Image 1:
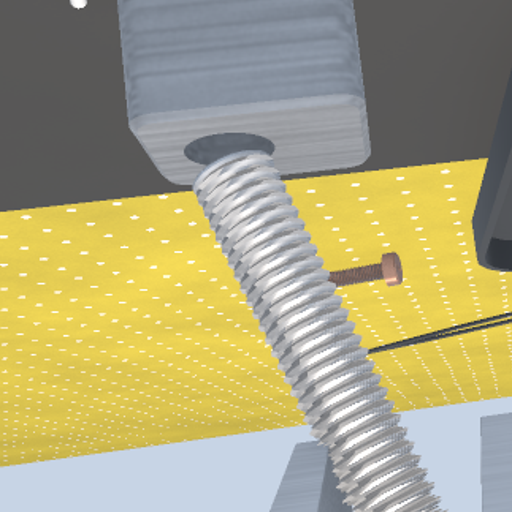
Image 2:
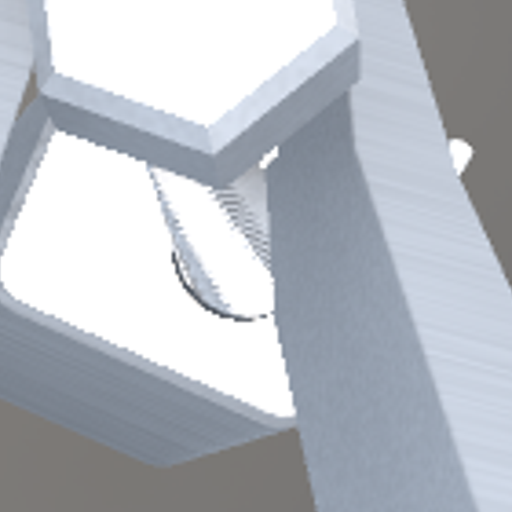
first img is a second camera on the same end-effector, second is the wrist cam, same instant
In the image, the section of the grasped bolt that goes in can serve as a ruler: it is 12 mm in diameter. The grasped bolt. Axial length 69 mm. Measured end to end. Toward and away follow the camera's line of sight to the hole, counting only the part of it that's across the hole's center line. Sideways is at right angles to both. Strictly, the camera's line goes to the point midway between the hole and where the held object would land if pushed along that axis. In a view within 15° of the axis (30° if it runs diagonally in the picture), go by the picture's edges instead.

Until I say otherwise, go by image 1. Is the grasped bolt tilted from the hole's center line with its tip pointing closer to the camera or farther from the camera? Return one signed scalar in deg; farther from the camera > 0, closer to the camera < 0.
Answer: +5.7
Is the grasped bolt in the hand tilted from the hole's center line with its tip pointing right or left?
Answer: Left
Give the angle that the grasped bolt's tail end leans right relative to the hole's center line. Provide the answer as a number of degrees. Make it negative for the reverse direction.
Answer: +18.5
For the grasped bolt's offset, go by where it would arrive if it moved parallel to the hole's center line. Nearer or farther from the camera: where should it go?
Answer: farther
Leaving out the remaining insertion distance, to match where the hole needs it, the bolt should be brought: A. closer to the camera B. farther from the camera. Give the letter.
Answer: B
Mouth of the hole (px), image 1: (229, 150)
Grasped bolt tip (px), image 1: (231, 172)
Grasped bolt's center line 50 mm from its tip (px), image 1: (391, 497)
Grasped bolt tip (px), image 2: (249, 249)
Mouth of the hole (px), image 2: (240, 247)
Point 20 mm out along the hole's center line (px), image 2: (310, 207)
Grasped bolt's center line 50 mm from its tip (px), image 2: (206, 69)
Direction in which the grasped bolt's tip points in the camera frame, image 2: [0.06, 0.41, 0.91]
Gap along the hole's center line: 3.4 mm
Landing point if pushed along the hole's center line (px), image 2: (238, 255)
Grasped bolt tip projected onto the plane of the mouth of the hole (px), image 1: (228, 148)
